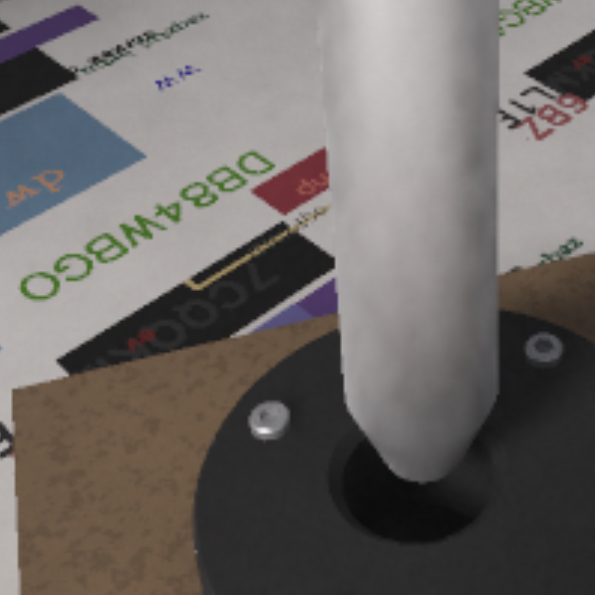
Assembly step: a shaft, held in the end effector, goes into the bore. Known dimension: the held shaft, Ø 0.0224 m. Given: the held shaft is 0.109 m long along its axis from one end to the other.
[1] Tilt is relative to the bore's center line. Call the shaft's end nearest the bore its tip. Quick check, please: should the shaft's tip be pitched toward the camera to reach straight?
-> No

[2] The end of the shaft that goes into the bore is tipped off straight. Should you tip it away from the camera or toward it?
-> away

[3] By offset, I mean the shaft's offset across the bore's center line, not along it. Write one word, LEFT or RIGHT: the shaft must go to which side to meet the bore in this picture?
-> LEFT

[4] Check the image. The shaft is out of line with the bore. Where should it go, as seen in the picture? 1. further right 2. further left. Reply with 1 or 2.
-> 2
